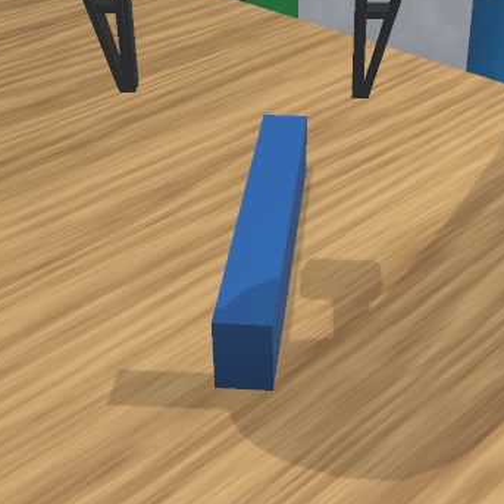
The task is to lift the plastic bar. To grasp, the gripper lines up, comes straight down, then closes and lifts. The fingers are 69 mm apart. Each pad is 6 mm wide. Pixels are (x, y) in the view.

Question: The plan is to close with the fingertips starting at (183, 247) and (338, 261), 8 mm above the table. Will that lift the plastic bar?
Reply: Yes.
